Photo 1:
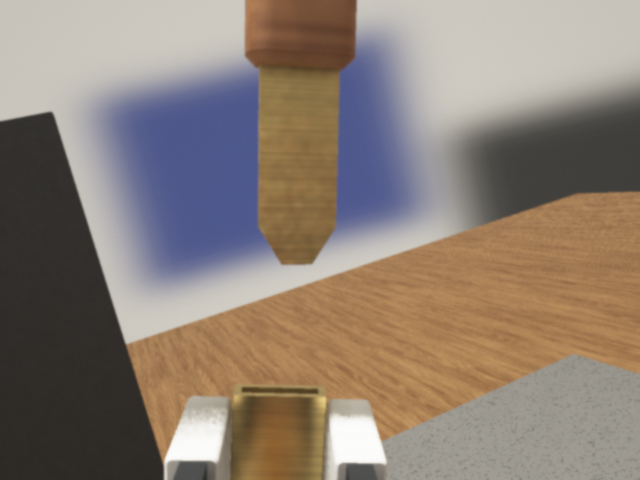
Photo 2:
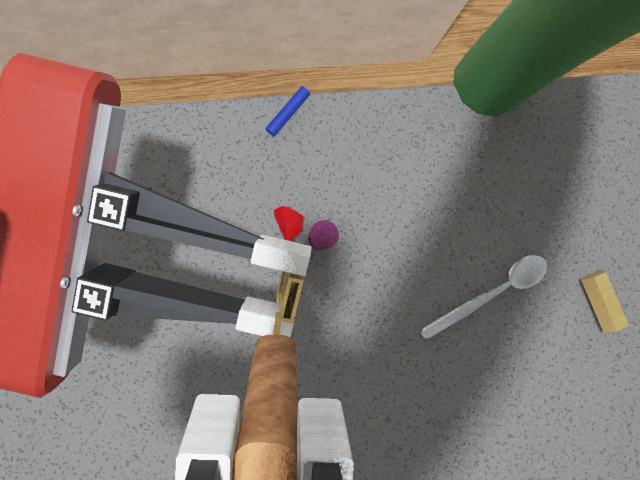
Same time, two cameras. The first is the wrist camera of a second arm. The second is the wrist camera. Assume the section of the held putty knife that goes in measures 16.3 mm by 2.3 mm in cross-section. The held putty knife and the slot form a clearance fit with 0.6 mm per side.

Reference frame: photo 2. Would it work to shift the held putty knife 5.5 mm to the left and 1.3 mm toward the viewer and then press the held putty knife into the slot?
No. That move goes the wrong way. Turn the held putty knife 10 degrees clockwise, as seen from its back end. Move the held putty knife 5.5 mm to the right and 1.3 mm toward the viewer. Then slide it straight in.
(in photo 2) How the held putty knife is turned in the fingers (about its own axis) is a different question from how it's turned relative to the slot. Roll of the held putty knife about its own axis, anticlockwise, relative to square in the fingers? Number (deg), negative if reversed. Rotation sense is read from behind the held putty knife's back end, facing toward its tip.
0
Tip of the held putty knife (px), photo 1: (296, 264)
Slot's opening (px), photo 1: (280, 390)
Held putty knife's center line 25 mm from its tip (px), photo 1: (298, 145)
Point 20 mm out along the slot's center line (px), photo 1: (283, 304)
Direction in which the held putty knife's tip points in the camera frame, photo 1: [-0.02, 0.99, 0.13]
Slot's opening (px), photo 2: (291, 300)
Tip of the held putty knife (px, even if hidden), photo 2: (278, 325)
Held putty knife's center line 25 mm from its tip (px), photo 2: (276, 347)
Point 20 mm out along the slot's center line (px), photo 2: (291, 314)
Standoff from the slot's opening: 29.8 mm
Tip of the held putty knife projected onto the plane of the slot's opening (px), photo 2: (278, 303)
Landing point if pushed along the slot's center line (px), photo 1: (291, 399)
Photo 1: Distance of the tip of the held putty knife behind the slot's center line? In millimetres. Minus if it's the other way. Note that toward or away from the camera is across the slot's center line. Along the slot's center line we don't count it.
-5.0
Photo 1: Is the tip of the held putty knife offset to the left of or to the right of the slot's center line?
Right
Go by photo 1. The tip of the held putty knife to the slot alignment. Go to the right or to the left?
Left
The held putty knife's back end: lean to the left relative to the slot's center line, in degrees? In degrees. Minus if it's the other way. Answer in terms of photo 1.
1
